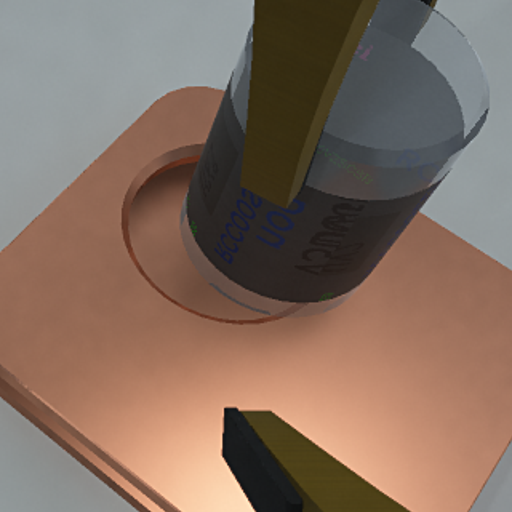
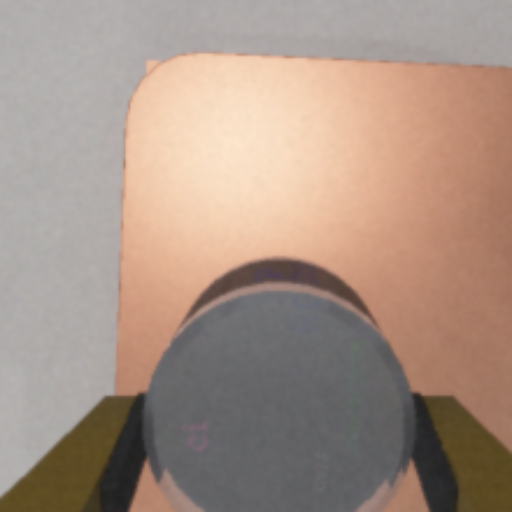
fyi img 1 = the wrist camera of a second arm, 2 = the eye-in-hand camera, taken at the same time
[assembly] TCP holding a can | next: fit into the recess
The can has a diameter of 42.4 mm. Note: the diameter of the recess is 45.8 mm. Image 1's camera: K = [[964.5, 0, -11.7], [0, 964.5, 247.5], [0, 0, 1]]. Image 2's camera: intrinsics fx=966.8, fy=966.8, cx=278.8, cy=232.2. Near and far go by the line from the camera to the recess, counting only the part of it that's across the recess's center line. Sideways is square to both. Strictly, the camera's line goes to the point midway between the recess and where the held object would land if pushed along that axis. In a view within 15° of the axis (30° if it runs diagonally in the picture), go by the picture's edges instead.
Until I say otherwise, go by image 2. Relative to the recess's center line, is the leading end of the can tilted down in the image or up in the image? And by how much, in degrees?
0.2° up
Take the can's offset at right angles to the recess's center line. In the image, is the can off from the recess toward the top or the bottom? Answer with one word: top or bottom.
top
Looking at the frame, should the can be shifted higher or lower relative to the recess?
Lower
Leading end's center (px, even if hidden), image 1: (272, 237)
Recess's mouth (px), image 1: (227, 228)
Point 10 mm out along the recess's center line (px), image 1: (239, 204)
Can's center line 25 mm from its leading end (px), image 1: (308, 171)
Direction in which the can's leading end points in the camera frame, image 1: [-0.04, 0.52, 0.86]
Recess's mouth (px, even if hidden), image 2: (277, 392)
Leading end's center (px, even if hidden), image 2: (279, 354)
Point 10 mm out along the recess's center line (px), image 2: (277, 403)
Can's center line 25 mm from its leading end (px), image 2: (279, 380)
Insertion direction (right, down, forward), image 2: [0.01, -0.07, 1.00]
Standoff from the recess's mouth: 7 mm
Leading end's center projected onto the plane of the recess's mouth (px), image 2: (279, 348)
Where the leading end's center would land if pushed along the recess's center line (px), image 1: (263, 252)
